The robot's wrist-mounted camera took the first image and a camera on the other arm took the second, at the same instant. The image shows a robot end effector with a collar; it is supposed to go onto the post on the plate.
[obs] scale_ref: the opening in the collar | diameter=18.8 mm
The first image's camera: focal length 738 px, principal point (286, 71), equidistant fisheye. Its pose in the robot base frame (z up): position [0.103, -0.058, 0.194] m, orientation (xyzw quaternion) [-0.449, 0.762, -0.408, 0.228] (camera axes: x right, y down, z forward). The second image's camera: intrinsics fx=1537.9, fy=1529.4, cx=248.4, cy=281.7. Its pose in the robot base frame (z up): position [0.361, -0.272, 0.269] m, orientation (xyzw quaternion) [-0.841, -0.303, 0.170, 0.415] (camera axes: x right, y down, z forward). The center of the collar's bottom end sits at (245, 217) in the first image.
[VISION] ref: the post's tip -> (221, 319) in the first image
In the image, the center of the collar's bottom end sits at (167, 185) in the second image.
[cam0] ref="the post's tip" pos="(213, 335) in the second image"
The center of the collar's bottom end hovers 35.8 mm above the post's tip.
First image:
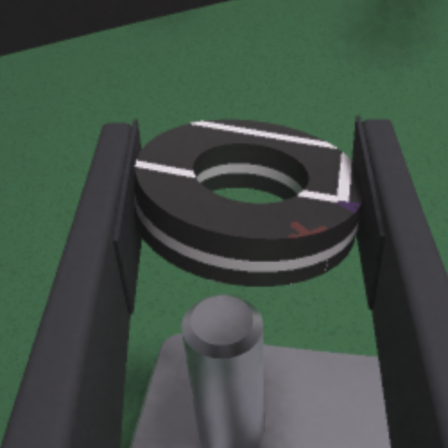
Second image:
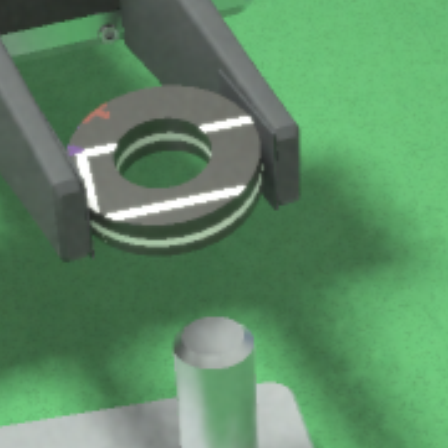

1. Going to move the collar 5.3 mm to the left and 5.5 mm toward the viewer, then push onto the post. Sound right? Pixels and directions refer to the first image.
Not yet. That move goes the wrong way. Swing the collar's rear end 7° to the left and 11° toward the viewer, pivoting on its bottom. Shift the collar 5.3 mm to the left and 5.5 mm away from the viewer. Then guide it straight on.
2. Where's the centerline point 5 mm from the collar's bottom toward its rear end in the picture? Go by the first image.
(248, 192)
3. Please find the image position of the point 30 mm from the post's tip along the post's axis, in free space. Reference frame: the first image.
(214, 219)
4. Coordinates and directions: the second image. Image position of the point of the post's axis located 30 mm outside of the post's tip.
(205, 216)
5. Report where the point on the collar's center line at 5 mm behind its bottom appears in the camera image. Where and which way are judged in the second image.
(164, 167)
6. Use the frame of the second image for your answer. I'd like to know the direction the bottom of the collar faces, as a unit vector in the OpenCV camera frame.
[0.07, 0.64, 0.77]
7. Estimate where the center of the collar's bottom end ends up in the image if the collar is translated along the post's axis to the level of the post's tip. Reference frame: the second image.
(179, 328)
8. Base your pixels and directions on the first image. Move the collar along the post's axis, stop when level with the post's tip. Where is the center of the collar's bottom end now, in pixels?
(249, 340)
